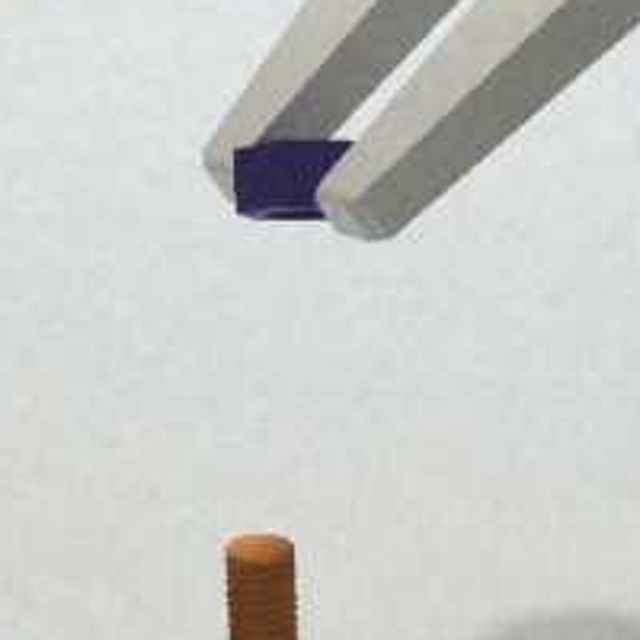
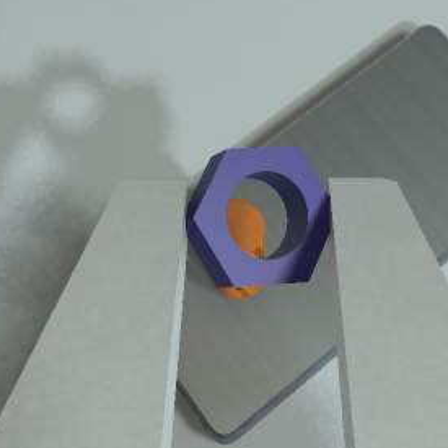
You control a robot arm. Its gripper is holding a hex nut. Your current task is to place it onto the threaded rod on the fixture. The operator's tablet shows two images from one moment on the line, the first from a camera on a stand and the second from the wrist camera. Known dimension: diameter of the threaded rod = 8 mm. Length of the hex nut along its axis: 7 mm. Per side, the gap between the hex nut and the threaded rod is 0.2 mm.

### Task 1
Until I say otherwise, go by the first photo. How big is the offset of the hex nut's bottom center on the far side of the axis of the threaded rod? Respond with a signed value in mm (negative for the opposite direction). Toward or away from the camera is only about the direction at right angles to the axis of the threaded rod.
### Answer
7.2
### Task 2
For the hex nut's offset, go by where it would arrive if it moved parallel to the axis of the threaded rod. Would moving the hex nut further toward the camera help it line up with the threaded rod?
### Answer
Yes
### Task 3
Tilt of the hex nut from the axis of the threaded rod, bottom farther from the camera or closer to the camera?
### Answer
closer
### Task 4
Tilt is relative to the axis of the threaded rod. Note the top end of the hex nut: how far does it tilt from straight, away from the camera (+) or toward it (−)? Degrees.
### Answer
21°
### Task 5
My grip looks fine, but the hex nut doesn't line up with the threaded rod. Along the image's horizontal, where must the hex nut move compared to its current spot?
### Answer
To the left of it.
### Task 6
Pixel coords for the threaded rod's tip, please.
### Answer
x=259, y=545
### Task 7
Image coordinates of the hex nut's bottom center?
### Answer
x=304, y=214
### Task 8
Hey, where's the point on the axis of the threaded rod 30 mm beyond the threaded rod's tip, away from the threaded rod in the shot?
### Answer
x=248, y=276
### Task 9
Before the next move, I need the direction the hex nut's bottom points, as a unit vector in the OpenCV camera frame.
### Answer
[0.04, 1.00, 0.09]
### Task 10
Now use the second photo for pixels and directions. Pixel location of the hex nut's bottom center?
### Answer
x=248, y=219
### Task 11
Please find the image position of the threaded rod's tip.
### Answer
x=235, y=227
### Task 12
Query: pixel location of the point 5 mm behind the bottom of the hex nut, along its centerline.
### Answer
x=262, y=216
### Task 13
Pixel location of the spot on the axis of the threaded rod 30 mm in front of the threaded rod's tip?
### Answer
x=229, y=148
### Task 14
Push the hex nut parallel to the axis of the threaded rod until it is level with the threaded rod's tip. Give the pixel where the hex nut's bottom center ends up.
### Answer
x=251, y=299
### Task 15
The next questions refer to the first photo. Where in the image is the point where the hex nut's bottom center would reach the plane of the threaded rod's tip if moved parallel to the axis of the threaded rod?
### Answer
x=314, y=520
